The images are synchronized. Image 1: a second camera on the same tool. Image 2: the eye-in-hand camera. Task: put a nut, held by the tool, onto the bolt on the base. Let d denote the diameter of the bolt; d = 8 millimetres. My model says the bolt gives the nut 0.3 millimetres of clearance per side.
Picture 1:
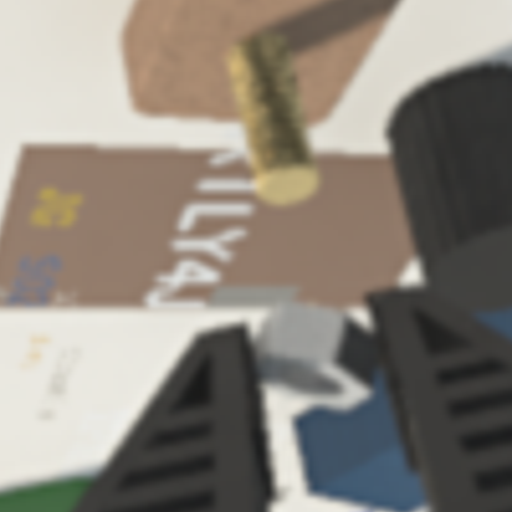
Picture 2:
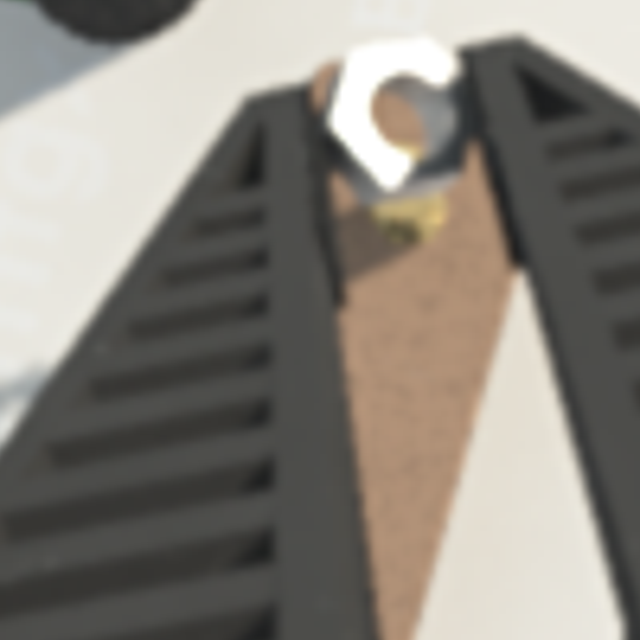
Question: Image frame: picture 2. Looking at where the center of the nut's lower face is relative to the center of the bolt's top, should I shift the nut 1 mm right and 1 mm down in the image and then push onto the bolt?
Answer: Not yet. Tilt the nut's tail end 24 degrees left and 7 degrees down in the image, pivoting on its leading end. Then make that move, and guide it straight on.
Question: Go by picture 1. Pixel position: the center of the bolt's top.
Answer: [288, 186]
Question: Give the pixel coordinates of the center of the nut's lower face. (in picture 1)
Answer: [322, 328]
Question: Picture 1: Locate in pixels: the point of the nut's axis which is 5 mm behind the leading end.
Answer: [312, 367]
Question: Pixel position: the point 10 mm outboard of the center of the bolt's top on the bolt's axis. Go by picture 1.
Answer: [303, 257]
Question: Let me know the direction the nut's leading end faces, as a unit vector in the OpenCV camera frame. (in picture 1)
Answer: [0.26, -0.91, 0.32]
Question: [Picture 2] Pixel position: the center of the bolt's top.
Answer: [400, 181]
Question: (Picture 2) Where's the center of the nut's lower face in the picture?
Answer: [383, 136]
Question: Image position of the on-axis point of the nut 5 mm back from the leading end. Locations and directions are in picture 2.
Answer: [402, 119]
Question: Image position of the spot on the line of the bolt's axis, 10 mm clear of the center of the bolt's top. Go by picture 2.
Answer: [395, 164]
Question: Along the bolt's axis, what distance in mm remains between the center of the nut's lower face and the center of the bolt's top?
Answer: 19 mm
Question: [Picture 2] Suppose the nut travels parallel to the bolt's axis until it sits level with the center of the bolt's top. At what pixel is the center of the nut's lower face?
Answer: [394, 171]
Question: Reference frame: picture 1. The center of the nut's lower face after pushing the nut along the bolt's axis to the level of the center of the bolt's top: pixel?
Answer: [292, 191]
